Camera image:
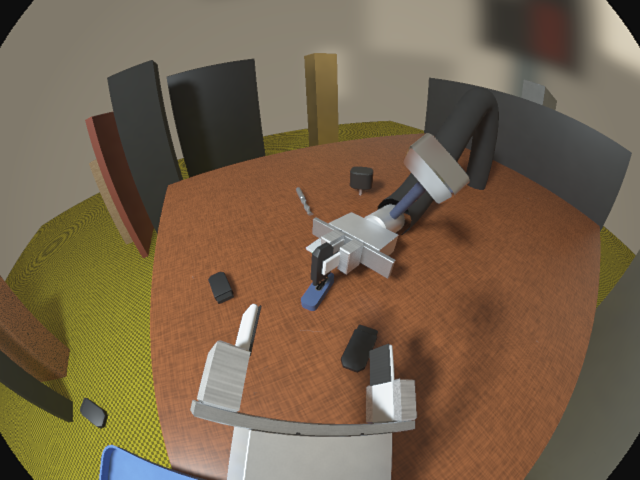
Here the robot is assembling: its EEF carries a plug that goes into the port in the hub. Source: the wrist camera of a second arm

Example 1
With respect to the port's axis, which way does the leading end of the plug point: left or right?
Left

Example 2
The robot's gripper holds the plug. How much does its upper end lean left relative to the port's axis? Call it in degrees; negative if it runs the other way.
-6

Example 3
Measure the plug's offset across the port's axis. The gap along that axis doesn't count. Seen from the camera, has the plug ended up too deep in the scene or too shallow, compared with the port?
Too shallow

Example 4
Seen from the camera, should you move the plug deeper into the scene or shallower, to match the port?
Deeper

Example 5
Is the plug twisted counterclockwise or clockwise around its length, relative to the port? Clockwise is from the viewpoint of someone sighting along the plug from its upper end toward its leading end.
Clockwise

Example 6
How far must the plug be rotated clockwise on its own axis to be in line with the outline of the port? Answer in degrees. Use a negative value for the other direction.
-16

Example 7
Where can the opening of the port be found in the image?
(322, 283)

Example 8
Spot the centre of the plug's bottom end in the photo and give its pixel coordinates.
(320, 280)

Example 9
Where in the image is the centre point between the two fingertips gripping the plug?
(318, 265)

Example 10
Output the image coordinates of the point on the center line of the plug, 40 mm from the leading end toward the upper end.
(322, 252)

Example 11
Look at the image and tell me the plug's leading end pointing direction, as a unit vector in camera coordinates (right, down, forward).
[-0.07, 0.82, 0.56]

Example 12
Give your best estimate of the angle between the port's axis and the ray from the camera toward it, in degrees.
41°

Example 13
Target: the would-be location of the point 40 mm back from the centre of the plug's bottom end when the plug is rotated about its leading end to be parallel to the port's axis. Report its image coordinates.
(318, 254)

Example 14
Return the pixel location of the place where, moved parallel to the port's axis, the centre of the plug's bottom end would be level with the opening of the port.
(320, 285)
